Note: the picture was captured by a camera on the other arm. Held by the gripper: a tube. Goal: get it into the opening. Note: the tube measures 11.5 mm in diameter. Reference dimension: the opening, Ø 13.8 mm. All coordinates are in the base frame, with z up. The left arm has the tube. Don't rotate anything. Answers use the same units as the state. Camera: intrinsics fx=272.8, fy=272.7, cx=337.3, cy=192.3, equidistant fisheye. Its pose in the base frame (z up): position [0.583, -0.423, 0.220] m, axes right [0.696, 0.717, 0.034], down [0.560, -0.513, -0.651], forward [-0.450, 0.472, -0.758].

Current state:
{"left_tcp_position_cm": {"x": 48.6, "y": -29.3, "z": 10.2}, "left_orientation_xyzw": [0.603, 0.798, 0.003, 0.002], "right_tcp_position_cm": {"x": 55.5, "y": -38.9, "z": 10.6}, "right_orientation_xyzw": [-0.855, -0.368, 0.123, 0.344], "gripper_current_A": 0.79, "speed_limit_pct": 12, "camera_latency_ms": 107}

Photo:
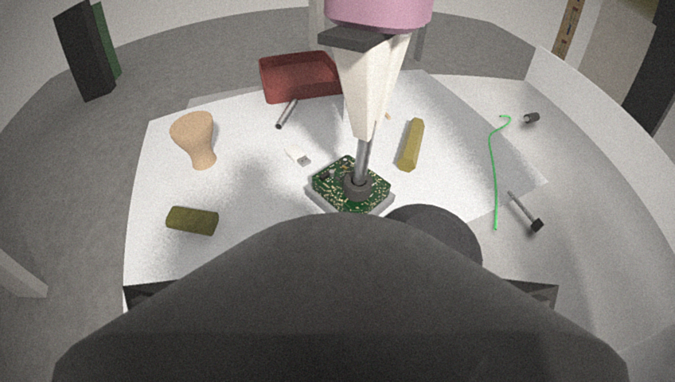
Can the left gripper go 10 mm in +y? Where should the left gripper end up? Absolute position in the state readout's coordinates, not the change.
{"x": 48.6, "y": -28.3, "z": 10.2}
